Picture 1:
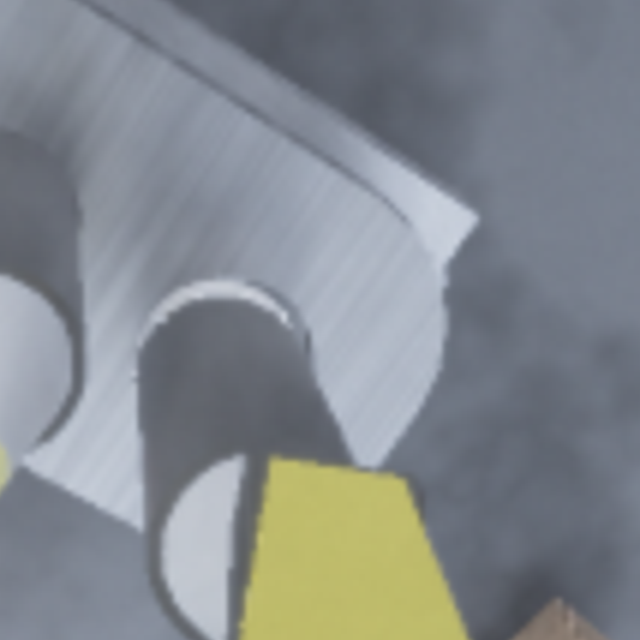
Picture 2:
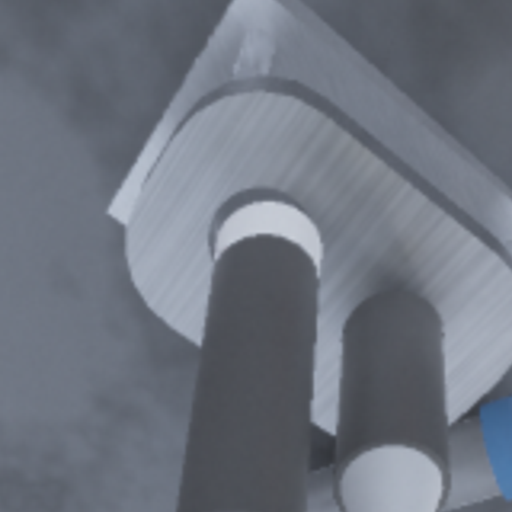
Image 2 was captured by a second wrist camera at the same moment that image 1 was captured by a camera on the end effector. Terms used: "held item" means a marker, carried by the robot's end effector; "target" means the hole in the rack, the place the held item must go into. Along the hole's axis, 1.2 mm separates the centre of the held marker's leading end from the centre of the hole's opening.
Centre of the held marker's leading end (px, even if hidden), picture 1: [217, 362]
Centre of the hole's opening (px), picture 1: [230, 360]
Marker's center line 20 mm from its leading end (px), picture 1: [229, 409]
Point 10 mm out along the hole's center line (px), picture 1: [239, 396]
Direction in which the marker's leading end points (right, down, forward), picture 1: [-0.08, -0.37, 0.93]
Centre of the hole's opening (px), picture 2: [261, 241]
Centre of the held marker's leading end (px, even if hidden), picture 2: [268, 247]
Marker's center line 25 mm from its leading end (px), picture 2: [257, 353]
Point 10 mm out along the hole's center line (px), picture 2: [255, 272]
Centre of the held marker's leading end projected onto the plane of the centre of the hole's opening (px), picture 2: [269, 243]
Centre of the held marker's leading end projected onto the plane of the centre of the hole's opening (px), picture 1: [216, 358]
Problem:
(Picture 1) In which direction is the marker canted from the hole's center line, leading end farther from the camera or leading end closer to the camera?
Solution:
Farther
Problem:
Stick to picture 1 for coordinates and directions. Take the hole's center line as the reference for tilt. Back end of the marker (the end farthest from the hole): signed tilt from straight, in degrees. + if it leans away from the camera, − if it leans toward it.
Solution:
-8.3°
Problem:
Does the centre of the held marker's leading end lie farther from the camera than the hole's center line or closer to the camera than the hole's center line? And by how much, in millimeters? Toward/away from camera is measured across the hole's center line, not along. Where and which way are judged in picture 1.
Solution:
0.5 mm closer
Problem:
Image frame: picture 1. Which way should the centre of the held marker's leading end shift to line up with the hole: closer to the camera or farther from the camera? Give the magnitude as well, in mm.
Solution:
0.5 mm farther
